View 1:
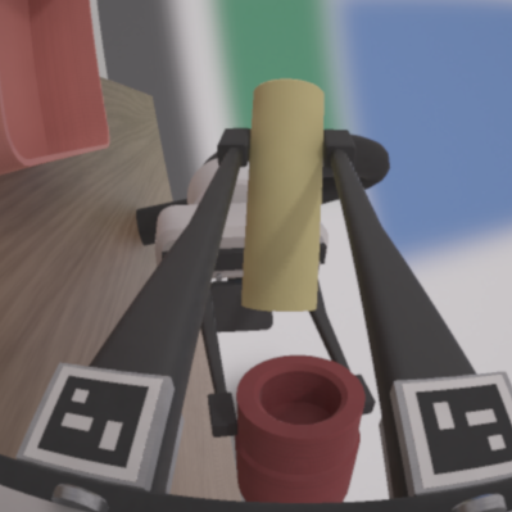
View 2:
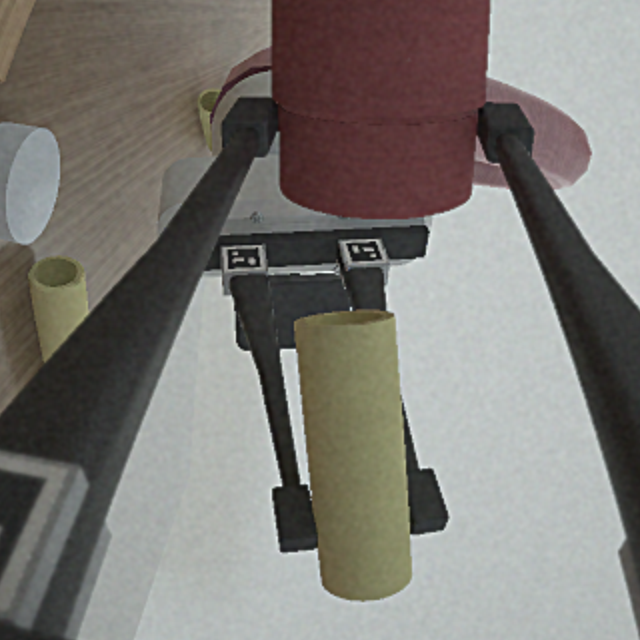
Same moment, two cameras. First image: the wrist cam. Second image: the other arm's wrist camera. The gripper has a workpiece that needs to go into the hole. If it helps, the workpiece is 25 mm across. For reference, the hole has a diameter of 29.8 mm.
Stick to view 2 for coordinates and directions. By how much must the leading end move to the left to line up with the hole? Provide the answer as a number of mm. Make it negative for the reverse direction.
-6.9
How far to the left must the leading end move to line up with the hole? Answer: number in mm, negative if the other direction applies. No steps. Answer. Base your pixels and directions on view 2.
-6.9
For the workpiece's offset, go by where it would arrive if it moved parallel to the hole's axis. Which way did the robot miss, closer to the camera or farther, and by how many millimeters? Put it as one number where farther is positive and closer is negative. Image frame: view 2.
-9.1 mm
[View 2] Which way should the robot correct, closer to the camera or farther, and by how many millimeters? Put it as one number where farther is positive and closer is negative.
+9.1 mm
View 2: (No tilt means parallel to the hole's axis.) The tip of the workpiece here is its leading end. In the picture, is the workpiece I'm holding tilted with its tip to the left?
Yes
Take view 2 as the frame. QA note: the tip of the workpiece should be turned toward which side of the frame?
Right
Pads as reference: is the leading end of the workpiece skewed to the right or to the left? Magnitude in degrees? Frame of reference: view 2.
left, 2°
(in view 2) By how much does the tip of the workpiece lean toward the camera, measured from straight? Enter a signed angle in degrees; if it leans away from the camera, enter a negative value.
-21°
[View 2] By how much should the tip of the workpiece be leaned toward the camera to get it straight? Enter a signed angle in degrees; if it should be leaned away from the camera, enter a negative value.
21°
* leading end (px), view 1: [278, 306]
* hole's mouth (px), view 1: [300, 391]
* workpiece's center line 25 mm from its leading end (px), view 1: [282, 231]
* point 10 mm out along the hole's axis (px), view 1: [302, 370]
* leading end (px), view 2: [344, 318]
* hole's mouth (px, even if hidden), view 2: [376, 185]
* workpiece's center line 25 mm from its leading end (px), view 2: [352, 414]
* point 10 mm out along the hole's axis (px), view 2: [374, 223]
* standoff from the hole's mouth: 31.7 mm
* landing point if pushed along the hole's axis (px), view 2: [346, 196]
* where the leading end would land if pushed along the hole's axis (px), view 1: [276, 378]
